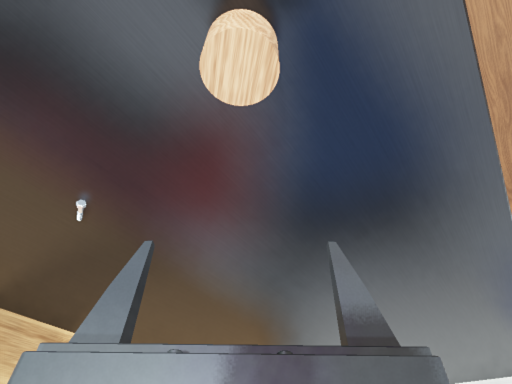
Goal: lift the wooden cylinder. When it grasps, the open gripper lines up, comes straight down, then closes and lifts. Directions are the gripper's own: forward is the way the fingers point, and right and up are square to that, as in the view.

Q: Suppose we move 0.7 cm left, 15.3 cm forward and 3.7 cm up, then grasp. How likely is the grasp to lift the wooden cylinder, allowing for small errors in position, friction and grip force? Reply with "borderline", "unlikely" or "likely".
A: borderline

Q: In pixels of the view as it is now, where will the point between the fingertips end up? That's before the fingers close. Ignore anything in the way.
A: [237, 29]

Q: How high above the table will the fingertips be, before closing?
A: 2.1 cm

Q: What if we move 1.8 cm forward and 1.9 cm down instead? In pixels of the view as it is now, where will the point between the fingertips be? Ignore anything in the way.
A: [243, 234]

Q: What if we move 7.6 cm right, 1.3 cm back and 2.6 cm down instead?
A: [401, 297]
